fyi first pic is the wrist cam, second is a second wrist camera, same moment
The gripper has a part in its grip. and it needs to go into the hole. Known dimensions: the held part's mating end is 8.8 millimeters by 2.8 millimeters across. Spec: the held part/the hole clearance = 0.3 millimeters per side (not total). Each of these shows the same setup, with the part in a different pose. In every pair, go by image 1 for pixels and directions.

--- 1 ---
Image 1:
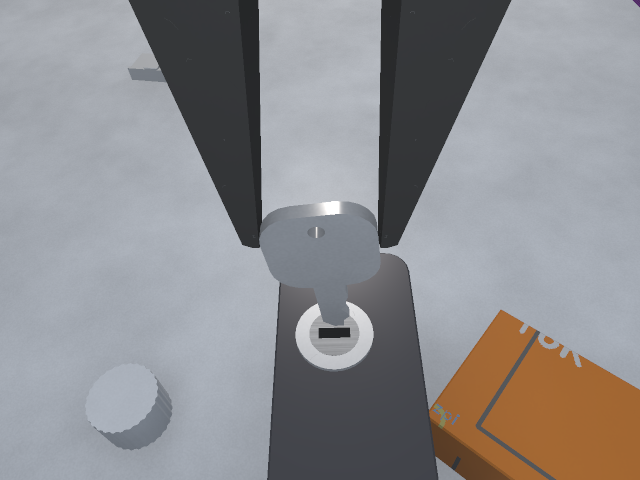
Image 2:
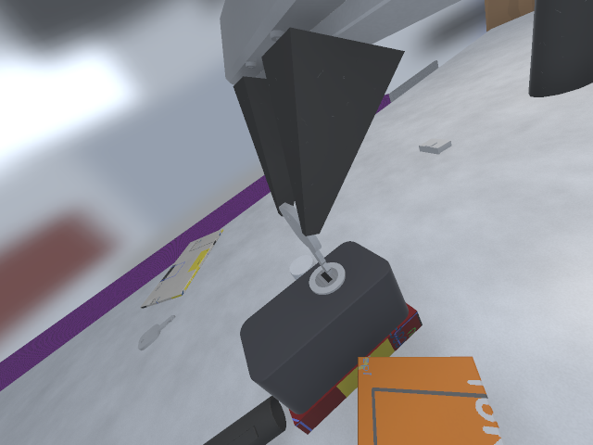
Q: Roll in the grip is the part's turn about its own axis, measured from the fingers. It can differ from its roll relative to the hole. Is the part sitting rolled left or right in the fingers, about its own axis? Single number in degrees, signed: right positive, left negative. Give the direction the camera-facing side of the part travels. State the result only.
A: 0.1
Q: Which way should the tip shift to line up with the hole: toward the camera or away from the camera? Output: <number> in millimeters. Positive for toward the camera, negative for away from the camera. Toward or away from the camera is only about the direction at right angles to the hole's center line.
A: 3
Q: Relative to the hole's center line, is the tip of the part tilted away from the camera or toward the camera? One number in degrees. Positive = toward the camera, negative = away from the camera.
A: -0.4
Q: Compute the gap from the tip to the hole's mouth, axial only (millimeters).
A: 2 mm

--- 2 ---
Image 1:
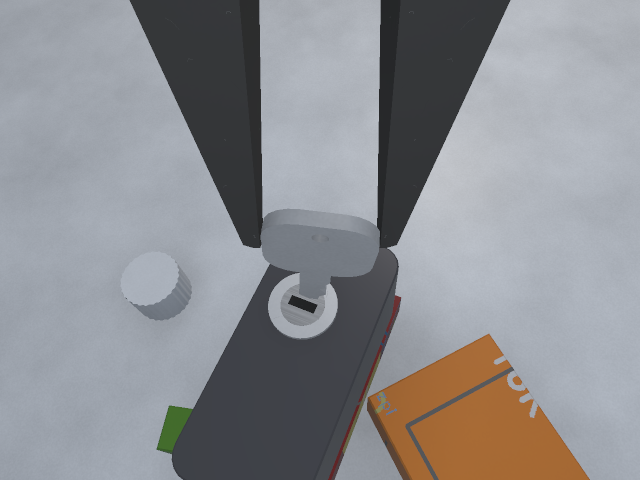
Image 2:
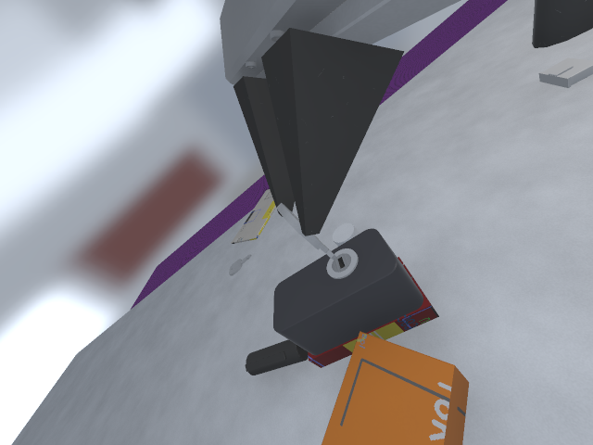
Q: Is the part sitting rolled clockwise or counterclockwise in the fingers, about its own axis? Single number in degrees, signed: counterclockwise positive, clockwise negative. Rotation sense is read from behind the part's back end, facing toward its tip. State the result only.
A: -6.1
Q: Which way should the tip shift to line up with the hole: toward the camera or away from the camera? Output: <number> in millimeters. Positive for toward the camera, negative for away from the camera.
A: -3
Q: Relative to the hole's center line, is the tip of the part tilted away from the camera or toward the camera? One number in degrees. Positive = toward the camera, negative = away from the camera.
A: -5.2
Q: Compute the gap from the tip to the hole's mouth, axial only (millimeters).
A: 12 mm

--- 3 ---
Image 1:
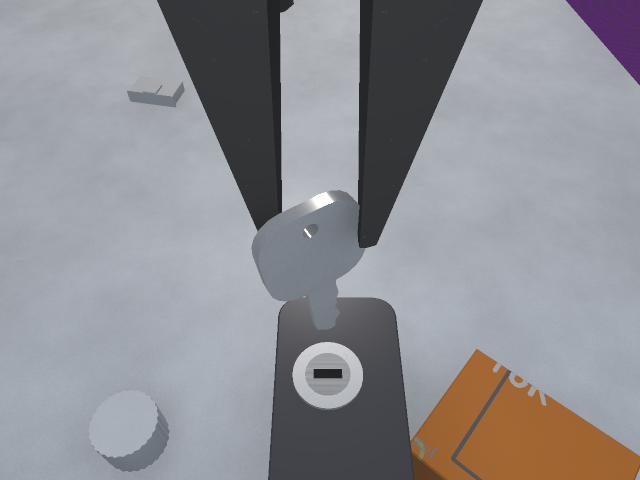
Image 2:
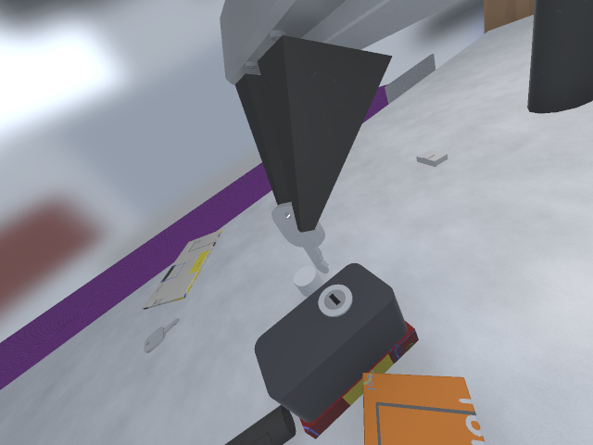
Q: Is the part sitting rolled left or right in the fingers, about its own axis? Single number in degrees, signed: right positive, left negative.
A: 28.6
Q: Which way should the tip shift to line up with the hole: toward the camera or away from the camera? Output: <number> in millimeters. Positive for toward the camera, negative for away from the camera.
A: 4
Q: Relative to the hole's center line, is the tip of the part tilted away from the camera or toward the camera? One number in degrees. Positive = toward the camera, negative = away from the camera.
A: 0.1
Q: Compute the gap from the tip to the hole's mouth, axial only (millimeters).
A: 24 mm
